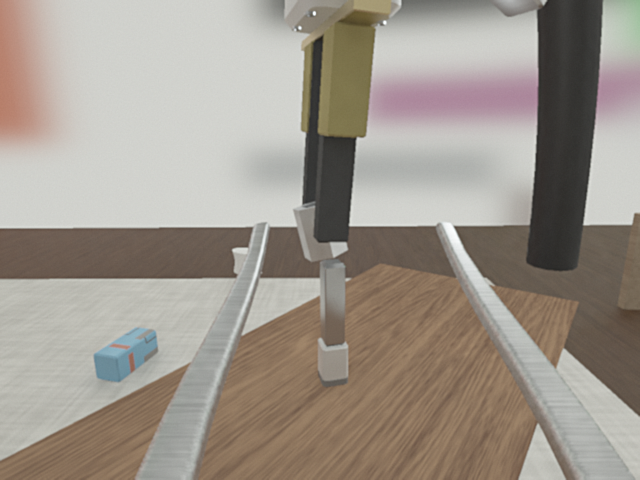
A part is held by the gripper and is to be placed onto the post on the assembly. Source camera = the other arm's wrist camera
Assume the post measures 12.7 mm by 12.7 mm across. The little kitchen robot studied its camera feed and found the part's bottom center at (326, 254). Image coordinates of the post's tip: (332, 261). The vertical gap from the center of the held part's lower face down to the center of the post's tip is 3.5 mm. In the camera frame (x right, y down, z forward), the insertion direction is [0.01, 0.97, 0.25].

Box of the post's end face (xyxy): [321, 258, 343, 264]
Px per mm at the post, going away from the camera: 0.5
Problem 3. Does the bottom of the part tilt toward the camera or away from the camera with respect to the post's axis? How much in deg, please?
Toward, 1°
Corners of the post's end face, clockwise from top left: (321, 259), (338, 258), (343, 263), (326, 264)
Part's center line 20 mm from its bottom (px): (318, 222)
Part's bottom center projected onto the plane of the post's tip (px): (326, 259)
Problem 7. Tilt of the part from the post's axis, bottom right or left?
Right
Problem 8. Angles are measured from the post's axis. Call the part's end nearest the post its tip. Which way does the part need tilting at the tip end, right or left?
Left
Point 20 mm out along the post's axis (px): (332, 228)
